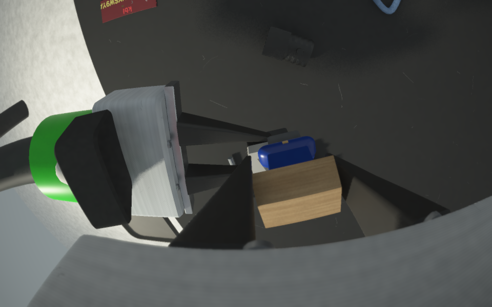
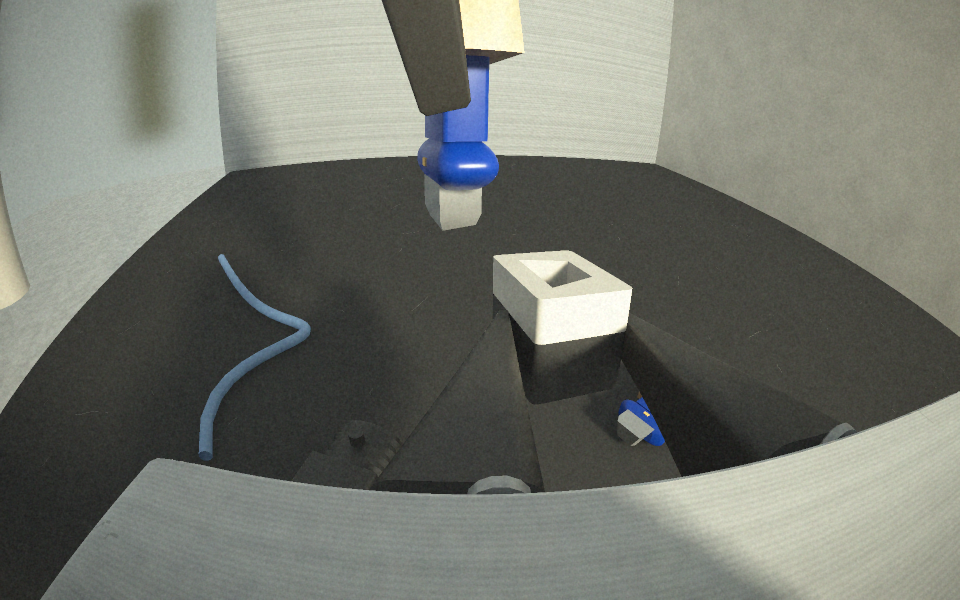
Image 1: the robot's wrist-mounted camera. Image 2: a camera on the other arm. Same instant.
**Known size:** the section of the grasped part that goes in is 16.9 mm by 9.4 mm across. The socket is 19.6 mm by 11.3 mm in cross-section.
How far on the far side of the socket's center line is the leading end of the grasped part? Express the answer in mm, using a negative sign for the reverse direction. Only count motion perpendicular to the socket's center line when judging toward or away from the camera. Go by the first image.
-20.7

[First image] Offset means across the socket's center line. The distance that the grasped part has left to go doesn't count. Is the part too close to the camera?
Yes.

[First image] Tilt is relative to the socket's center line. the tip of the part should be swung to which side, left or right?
left

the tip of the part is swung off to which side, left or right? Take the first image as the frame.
right

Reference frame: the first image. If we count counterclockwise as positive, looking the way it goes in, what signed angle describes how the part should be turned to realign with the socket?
-2°
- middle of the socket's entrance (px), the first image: (273, 162)
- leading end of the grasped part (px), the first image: (283, 139)
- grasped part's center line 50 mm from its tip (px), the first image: (301, 208)
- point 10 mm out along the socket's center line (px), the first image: (276, 172)
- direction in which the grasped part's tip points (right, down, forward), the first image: [0.02, -0.53, 0.85]
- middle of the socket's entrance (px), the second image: (557, 270)
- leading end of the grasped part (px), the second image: (453, 221)
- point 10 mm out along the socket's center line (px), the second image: (559, 226)
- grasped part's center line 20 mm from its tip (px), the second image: (453, 128)
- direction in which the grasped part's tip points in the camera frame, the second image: [-0.02, 0.91, 0.41]
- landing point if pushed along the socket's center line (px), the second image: (454, 267)
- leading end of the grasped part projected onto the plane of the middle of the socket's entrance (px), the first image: (280, 130)
